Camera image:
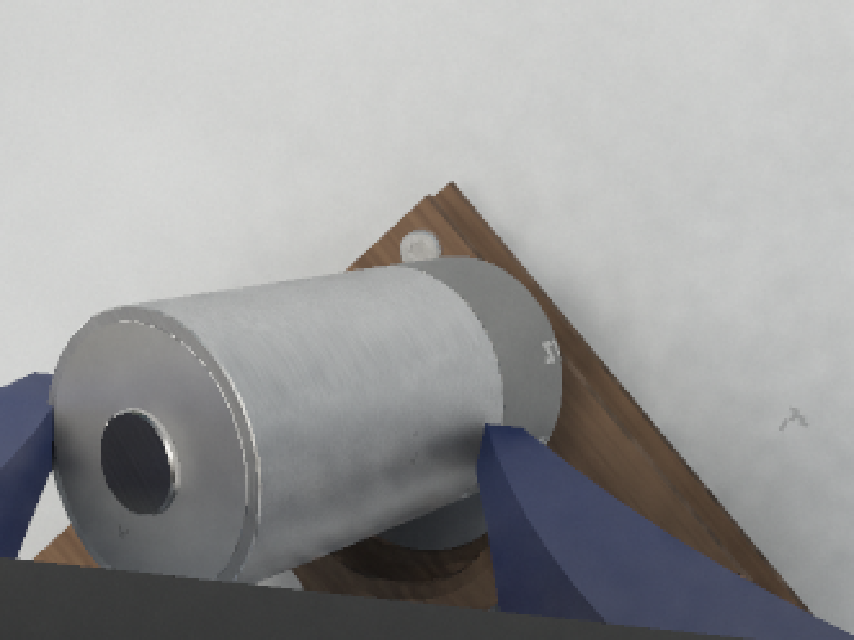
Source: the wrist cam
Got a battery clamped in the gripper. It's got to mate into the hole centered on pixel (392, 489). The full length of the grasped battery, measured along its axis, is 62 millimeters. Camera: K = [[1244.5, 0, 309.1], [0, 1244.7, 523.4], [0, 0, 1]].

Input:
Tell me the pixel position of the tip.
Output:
[460, 374]
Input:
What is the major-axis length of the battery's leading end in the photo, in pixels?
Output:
233 px
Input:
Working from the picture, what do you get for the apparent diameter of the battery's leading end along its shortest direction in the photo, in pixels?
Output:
193 px
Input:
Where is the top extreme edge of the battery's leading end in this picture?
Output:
[470, 257]
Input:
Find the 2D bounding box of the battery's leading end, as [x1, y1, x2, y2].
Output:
[368, 256, 564, 486]
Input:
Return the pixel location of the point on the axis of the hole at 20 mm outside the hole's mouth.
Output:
[355, 536]
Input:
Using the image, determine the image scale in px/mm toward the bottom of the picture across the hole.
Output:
5.8
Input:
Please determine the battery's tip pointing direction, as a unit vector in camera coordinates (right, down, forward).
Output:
[0.64, -0.24, 0.73]
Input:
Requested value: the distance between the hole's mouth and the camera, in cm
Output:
20.1 cm
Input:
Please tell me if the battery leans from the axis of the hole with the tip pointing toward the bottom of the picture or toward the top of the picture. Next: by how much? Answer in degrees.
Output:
Down, 3.8°
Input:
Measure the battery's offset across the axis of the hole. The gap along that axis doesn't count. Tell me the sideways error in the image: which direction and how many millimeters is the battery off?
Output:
Right, 12.6 mm
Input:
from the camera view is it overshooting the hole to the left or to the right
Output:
to the right
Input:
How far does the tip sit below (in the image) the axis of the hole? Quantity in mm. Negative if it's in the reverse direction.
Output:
-23.6
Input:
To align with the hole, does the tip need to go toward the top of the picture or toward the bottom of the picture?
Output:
Down
